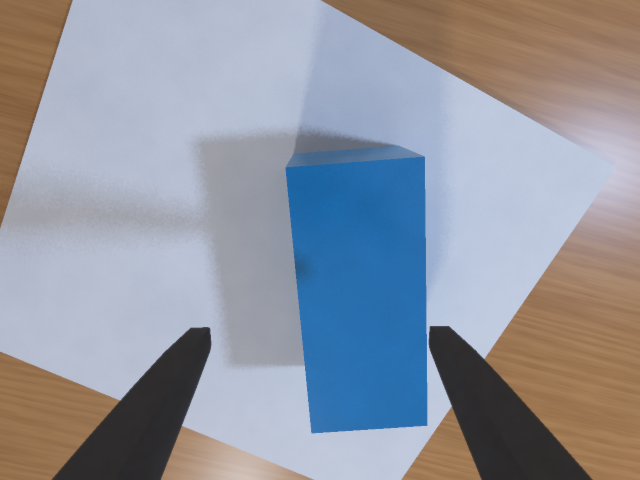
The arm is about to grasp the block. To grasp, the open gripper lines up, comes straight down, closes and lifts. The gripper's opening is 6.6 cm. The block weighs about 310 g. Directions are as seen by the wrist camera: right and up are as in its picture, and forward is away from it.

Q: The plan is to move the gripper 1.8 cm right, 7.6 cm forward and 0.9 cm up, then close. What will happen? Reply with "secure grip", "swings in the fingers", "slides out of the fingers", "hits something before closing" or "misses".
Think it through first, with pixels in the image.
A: Open fingertips: (288, 283) and (427, 282)
Their height above the table: 2.7 cm
Way in: clear.
The fingers overlap it by 2.9 cm from their tips.
Width at the pads: 5.2 cm
Once gripped, the pads press on it head-on.
Weight: about 310 g
Center of mass: (357, 282), 0.2 cm horizontally from the middle of where it's gripped
The pads can hold that.
Answer: secure grip

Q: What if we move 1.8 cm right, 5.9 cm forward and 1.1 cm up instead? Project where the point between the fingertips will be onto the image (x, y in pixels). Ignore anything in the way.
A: (360, 281)

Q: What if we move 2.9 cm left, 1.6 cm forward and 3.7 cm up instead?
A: (235, 216)
